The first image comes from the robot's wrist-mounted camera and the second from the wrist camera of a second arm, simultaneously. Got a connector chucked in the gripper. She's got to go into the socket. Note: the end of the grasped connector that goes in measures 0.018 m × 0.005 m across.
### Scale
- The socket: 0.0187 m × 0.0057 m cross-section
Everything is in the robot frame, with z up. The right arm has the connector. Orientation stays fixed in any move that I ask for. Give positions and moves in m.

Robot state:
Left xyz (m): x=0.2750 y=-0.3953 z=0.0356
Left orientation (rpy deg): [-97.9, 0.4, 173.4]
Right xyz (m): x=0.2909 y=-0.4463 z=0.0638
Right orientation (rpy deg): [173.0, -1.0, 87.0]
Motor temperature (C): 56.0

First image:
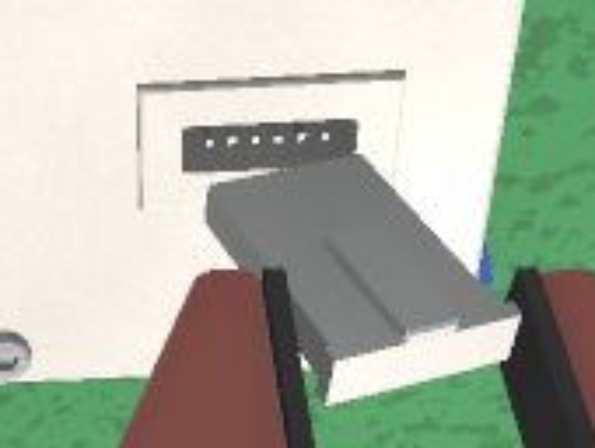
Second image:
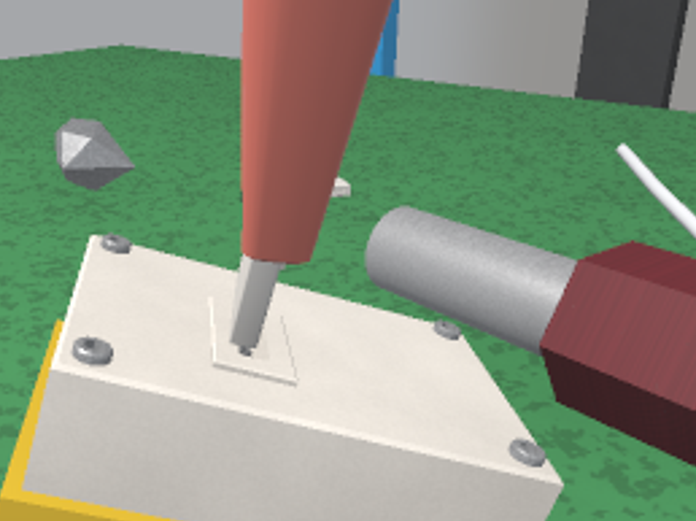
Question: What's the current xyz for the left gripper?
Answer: x=0.2750 y=-0.3953 z=0.0356
